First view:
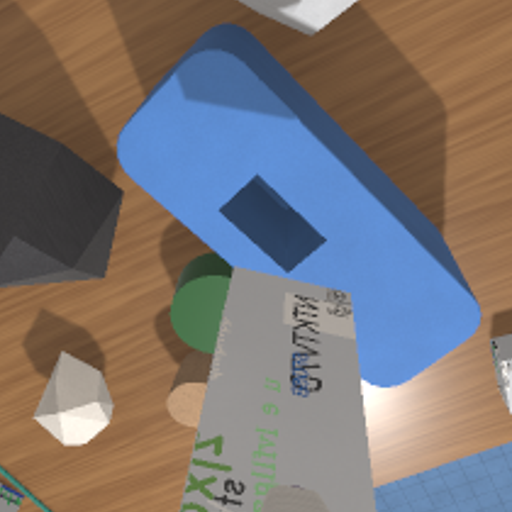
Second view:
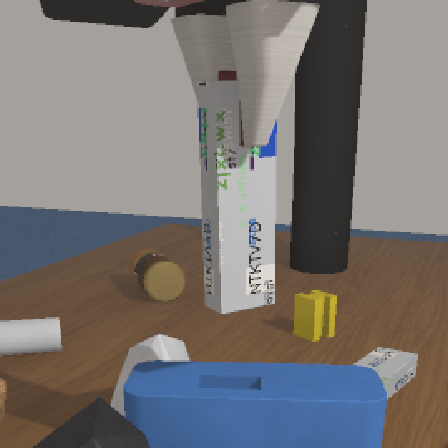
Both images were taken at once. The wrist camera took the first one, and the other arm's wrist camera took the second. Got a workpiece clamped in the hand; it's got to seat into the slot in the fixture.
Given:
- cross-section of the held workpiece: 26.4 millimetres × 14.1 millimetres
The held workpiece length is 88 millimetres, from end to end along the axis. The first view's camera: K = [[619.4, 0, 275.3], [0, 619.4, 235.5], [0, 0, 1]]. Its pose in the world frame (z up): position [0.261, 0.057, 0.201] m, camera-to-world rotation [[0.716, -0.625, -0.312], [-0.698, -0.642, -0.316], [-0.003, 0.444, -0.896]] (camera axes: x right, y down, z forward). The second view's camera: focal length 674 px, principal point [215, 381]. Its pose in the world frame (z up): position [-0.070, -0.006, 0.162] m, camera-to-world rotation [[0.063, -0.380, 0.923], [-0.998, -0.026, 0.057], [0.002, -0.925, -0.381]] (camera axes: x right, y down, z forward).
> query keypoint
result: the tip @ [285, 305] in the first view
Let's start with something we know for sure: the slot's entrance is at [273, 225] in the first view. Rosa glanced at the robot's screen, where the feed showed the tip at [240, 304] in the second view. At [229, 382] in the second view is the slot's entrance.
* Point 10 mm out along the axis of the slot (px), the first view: [272, 242]
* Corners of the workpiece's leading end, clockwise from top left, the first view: [234, 265], [350, 292], [333, 342], [221, 317]
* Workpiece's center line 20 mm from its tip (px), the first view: [281, 361]
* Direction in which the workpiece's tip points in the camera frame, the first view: [0.05, -0.45, 0.89]
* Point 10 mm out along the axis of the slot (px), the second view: [230, 361]
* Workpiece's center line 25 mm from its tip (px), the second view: [239, 246]
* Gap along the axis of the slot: 36.0 mm
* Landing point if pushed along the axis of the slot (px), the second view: [238, 382]
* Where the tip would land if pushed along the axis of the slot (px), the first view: [283, 234]
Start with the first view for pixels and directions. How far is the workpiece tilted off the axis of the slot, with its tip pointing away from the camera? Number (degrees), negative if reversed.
-0.2
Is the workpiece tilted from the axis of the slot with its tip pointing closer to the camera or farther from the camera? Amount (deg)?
0.2° closer
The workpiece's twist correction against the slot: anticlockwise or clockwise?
The twist correction is clockwise.
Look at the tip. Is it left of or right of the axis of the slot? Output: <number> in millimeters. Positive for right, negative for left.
2.9
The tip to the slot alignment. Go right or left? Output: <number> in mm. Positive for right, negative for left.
-2.9
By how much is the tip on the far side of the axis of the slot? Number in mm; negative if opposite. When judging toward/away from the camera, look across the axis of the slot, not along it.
2.7
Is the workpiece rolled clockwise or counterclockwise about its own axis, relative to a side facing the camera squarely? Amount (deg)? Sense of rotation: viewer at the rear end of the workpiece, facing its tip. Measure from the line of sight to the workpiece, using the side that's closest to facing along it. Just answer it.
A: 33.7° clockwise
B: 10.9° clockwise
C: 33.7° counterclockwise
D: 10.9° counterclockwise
B
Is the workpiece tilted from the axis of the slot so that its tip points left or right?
Right
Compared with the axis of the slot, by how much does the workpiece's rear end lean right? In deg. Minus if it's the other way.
-2.5
